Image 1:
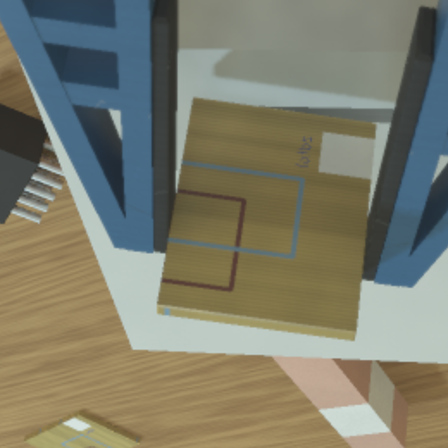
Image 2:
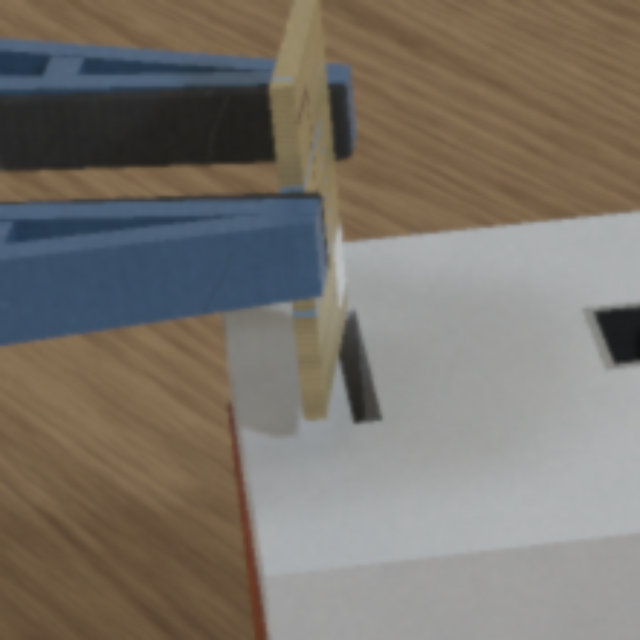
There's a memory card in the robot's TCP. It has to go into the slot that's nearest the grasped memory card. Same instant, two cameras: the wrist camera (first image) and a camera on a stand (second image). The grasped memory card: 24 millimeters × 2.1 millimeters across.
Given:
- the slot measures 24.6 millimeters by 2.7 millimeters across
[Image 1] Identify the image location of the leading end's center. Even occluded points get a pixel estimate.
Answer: (284, 114)
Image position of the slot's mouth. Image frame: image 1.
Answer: (320, 114)
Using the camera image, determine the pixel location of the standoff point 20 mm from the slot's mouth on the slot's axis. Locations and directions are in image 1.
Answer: (305, 238)
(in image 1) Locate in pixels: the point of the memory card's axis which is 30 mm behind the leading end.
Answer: (258, 309)
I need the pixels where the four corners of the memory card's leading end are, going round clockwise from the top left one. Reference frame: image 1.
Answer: (193, 95), (376, 122), (374, 132), (192, 106)
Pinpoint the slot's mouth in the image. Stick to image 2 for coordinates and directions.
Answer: (354, 364)
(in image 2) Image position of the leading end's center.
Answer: (326, 362)
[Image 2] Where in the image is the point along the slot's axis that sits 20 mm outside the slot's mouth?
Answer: (336, 169)
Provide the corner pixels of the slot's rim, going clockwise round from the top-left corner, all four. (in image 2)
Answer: (328, 312), (355, 310), (382, 420), (353, 423)
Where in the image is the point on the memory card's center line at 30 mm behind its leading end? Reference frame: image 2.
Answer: (296, 56)
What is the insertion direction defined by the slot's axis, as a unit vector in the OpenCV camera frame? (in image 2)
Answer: [0.04, 0.81, 0.58]
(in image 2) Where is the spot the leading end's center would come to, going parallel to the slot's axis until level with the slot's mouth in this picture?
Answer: (329, 387)
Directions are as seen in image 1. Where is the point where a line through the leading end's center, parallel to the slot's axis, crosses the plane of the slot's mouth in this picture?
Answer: (286, 98)
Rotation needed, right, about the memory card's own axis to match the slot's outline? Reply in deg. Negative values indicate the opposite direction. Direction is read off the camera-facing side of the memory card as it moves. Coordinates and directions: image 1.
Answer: -10
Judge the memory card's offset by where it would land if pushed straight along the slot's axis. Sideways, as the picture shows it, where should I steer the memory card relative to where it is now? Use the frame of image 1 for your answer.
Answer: Further right
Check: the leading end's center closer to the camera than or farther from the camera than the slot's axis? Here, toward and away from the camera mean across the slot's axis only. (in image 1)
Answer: Closer
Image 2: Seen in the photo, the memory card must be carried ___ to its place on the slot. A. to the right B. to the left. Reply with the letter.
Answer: A
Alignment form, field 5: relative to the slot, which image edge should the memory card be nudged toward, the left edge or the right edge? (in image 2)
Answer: Right edge
